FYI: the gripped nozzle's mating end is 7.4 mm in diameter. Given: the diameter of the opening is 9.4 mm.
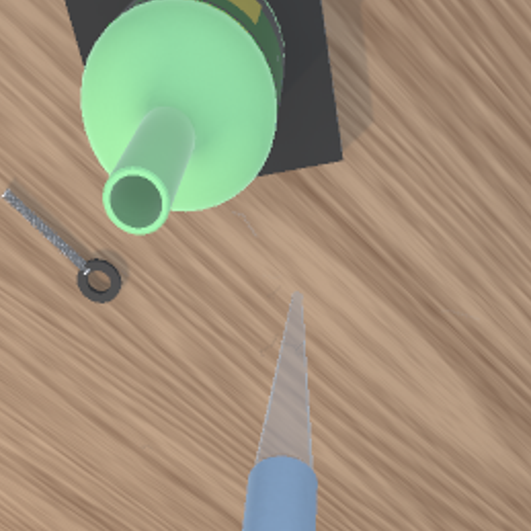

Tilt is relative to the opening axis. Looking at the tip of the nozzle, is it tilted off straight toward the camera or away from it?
Toward
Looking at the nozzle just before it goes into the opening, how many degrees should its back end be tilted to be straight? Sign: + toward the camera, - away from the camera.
+8°
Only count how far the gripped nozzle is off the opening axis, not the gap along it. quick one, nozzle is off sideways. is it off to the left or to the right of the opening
to the right
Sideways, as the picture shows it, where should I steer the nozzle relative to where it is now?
Further left
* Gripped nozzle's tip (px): (297, 295)
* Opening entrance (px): (136, 202)
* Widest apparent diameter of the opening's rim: 56 px
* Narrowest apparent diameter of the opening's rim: 50 px
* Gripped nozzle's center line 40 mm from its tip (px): (283, 471)
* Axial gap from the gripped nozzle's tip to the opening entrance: 30 mm
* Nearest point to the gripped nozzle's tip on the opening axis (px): (104, 267)
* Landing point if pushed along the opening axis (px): (300, 226)
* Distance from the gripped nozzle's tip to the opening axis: 30 mm
